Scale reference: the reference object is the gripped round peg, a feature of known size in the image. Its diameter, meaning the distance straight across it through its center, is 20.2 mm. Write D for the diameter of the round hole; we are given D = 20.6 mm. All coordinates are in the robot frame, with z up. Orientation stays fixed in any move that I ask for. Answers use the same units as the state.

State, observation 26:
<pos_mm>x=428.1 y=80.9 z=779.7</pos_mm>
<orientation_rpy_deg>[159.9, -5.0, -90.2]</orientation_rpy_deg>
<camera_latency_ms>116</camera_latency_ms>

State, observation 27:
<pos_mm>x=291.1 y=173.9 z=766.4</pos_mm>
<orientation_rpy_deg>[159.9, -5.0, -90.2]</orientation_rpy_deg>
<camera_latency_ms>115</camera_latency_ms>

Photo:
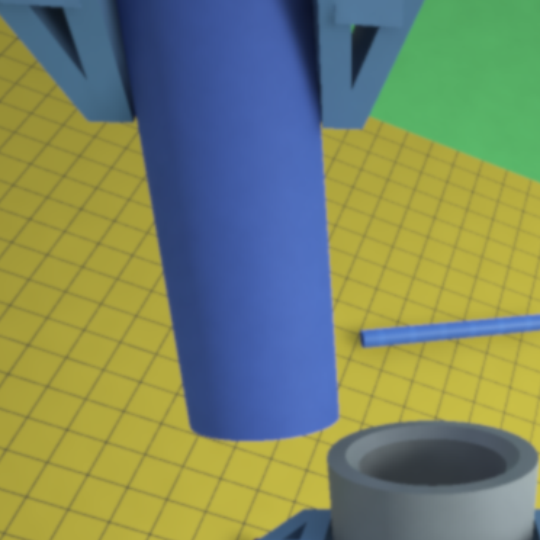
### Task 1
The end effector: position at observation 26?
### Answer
x=428.1 y=80.9 z=779.7
